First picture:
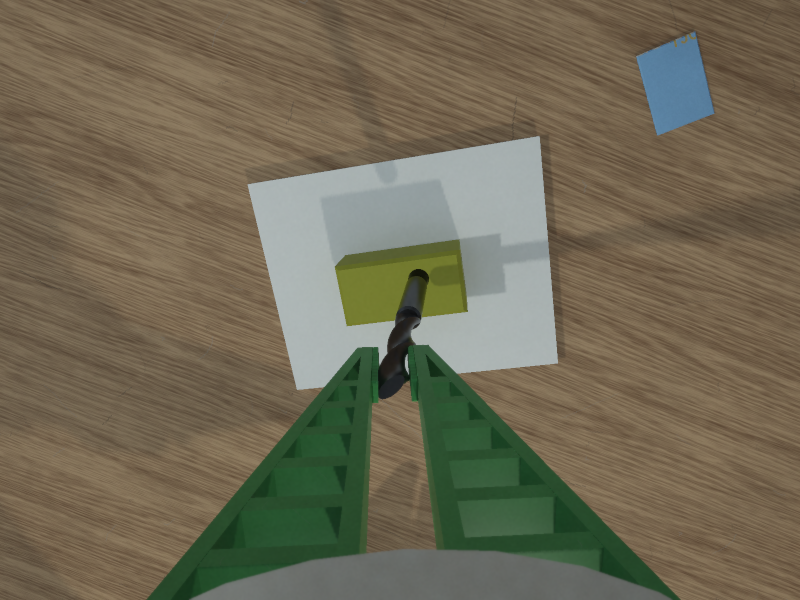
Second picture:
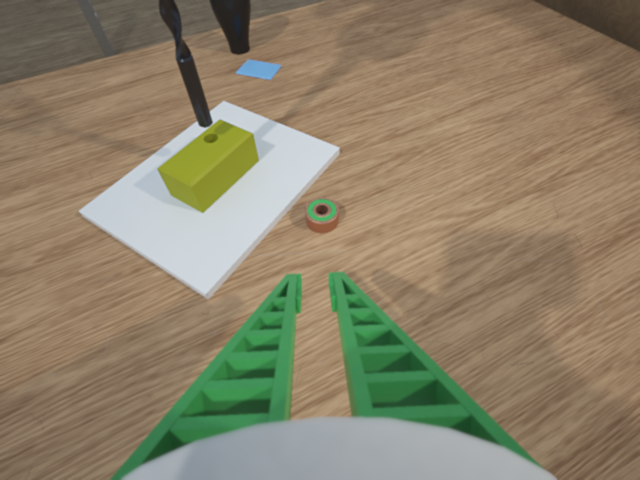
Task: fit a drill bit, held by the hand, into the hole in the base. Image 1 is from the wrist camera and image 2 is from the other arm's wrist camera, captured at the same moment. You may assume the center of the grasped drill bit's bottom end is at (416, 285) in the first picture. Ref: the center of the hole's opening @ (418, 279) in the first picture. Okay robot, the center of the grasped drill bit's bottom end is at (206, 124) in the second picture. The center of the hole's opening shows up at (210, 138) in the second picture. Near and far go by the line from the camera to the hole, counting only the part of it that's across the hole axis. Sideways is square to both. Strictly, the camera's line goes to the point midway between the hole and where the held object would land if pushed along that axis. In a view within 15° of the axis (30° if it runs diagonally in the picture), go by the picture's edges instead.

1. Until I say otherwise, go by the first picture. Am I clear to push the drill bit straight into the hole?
Yes. It's lined up and straight, so slide it straight in.
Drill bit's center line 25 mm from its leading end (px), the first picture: (412, 301)
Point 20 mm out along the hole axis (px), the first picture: (415, 290)
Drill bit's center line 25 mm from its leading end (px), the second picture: (194, 90)
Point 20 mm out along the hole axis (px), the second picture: (202, 113)
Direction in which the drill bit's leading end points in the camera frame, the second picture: [0.03, 0.59, 0.81]
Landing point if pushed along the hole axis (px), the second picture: (210, 138)
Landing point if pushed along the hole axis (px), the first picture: (418, 279)
